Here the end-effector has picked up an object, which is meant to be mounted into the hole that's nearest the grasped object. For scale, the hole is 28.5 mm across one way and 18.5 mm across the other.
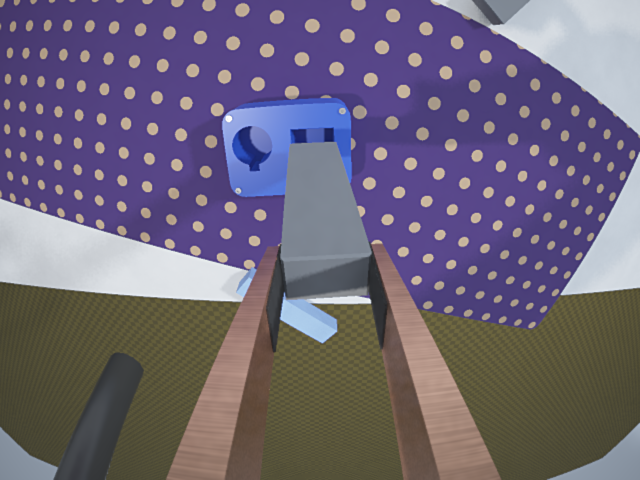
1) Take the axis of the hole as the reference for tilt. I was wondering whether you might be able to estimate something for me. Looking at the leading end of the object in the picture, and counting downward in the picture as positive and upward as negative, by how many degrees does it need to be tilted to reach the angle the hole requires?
+4°
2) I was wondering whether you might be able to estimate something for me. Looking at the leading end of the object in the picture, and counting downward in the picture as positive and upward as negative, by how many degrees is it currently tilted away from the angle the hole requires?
-4°
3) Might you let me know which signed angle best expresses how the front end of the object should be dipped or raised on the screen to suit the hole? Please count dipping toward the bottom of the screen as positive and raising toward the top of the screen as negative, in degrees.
+4°
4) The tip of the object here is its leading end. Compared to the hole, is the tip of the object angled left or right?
Left.
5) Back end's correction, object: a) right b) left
b
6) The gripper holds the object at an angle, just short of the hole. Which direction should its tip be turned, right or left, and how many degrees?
Right, 3 degrees
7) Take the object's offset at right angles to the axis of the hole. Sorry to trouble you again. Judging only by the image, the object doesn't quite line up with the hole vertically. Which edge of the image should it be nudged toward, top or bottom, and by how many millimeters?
Top, 2 mm
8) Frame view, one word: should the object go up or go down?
up
